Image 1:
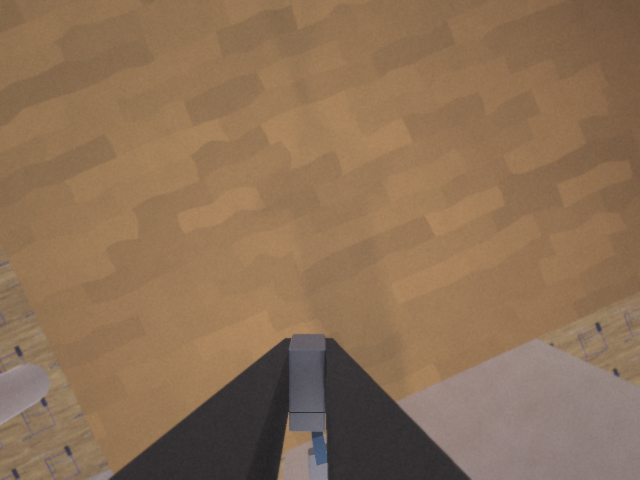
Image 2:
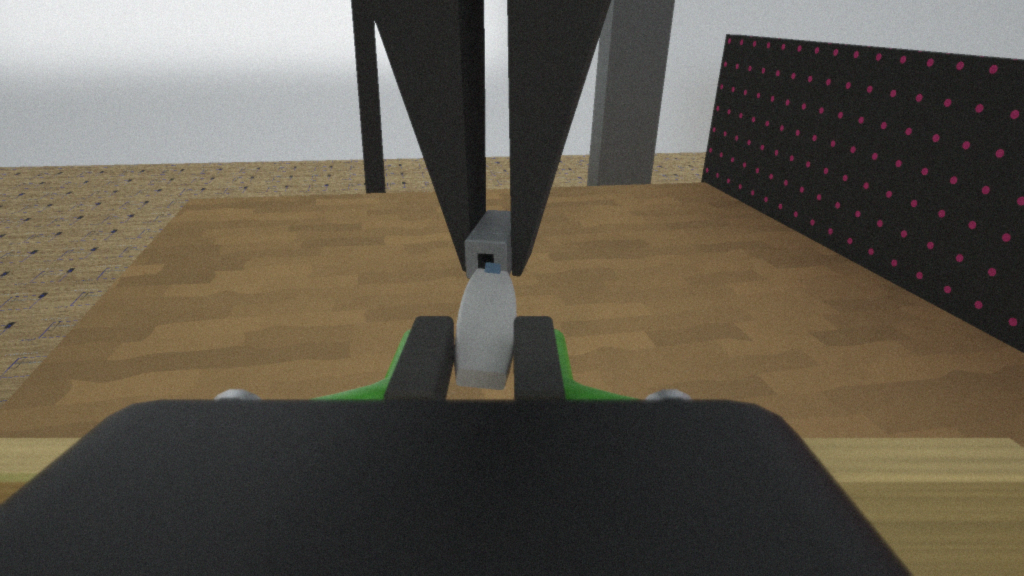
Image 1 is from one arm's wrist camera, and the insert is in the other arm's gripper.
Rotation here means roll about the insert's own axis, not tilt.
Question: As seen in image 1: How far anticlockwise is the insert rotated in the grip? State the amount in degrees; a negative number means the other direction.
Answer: 7
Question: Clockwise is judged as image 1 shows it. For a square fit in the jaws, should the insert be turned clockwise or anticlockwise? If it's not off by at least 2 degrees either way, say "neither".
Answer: Clockwise
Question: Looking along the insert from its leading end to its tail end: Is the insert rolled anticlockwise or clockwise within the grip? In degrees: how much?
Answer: 7 degrees anticlockwise
